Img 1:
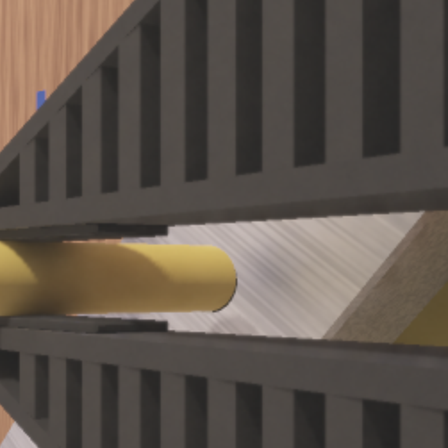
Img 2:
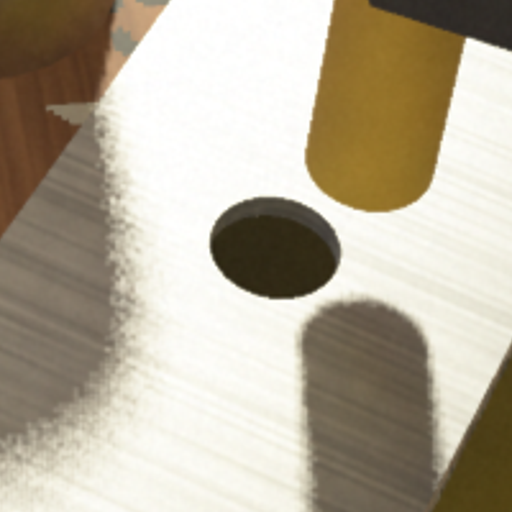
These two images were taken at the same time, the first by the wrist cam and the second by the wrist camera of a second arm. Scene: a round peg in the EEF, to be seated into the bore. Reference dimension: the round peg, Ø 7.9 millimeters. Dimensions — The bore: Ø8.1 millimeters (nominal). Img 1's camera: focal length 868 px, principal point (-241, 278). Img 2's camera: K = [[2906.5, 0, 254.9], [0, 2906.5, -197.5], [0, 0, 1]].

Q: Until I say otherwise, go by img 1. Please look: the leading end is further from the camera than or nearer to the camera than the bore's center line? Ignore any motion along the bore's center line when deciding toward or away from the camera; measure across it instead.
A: Nearer

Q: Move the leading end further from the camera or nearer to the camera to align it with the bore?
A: Further
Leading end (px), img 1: (206, 278)
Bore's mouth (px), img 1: (208, 281)
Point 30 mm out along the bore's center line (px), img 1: (19, 281)
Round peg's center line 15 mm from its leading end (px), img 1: (110, 278)
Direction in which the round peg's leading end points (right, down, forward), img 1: [0.92, 0.00, 0.40]
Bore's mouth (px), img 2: (275, 246)
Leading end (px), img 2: (369, 162)
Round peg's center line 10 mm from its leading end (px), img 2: (393, 46)
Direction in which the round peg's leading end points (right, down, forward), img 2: [-0.12, 0.75, 0.66]
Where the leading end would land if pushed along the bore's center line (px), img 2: (354, 233)
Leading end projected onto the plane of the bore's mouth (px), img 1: (244, 278)
